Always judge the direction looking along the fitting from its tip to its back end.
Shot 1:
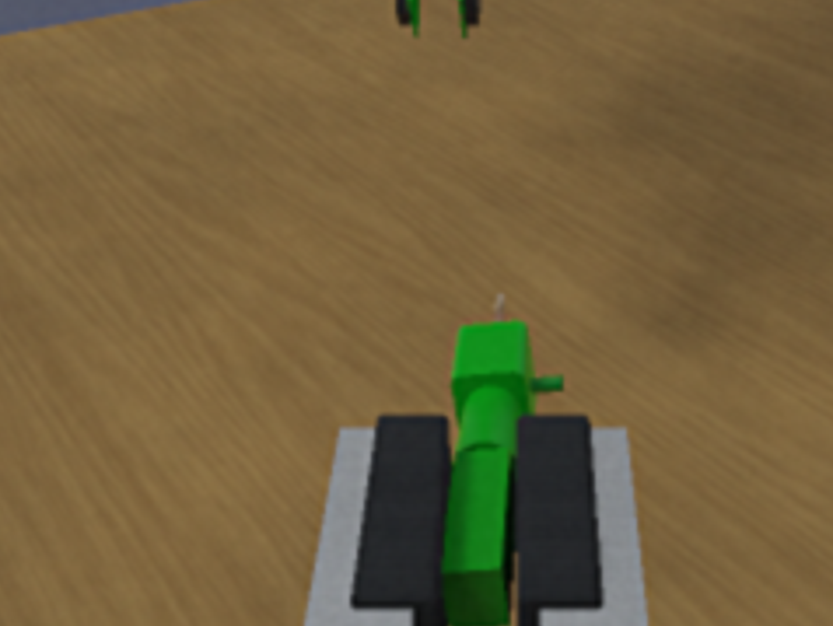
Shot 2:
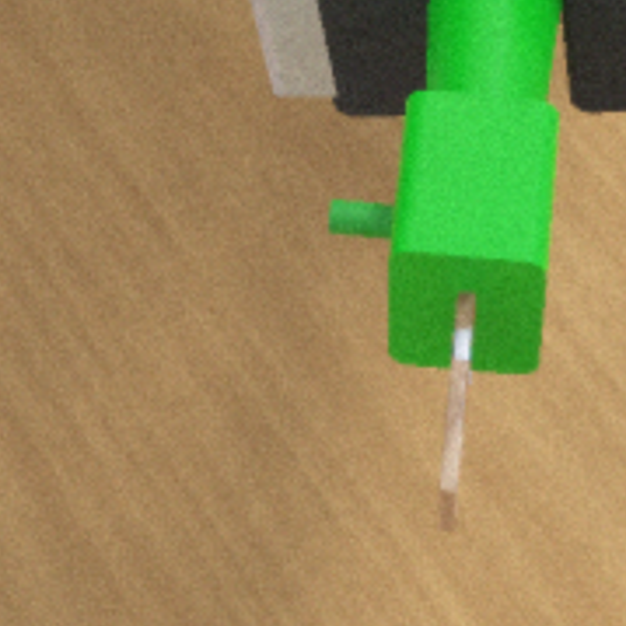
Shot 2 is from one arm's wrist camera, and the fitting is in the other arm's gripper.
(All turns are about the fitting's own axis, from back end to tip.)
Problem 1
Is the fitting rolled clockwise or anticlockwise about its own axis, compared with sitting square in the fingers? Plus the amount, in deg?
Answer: 7.3° clockwise
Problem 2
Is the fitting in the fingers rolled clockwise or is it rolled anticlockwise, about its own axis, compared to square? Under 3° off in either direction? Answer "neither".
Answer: clockwise
